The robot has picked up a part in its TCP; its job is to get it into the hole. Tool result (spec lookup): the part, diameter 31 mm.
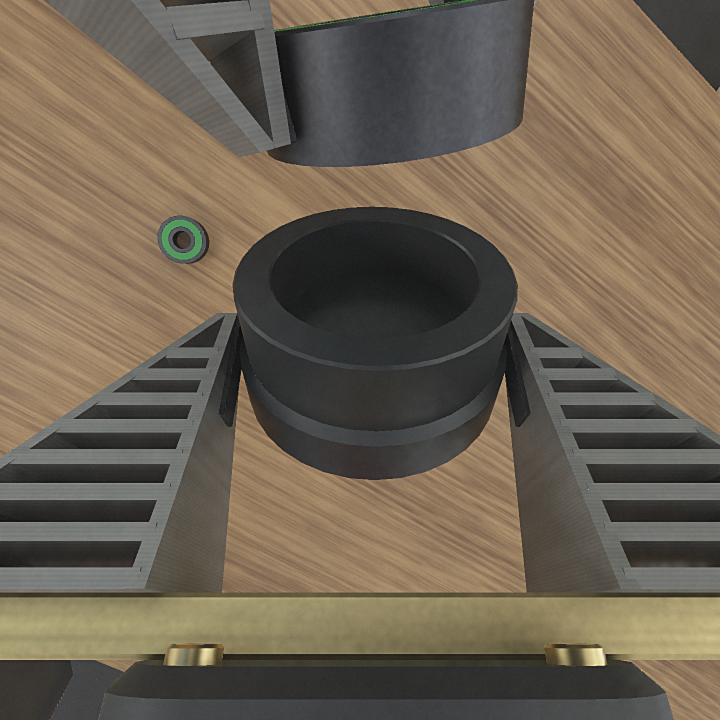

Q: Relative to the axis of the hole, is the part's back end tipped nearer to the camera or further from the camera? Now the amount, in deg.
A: further, 6 degrees
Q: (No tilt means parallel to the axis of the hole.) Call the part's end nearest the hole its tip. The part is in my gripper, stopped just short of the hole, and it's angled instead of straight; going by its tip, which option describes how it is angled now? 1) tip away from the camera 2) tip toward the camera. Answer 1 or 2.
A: 2
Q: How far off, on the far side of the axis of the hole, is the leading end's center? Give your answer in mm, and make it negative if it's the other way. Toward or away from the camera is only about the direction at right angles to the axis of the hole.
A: 1.9
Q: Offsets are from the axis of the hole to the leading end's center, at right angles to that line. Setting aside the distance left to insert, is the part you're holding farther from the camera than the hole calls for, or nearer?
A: Farther
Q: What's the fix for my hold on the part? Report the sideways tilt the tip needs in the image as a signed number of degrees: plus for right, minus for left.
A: -7°
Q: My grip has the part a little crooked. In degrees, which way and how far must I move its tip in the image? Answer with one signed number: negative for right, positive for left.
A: 7°
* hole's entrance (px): [374, 268]
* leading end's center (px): [390, 128]
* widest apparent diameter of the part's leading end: 257 px
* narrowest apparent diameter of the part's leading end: 56 px
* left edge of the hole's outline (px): [272, 265]
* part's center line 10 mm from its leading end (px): [382, 28]
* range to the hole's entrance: 6.7 cm
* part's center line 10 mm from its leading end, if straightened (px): [394, 28]
